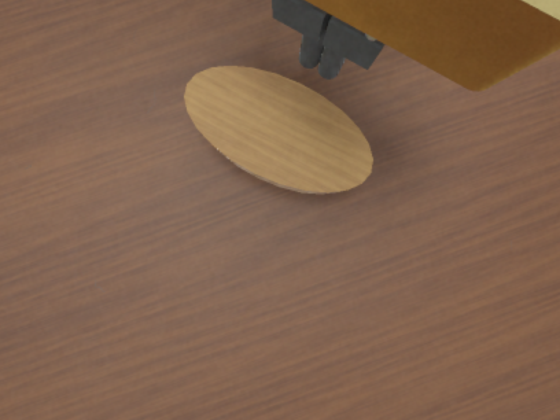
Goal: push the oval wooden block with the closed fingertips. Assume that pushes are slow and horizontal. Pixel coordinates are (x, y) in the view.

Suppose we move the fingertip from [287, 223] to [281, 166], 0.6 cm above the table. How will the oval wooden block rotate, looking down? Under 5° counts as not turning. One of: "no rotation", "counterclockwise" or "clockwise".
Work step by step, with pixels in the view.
In the view, it goes mostly up.
The center of mass is at [277, 133].
The push's line passes through the center of mass.
Pushing up, through the center of mass, slides it with almost no turn.
Answer: no rotation
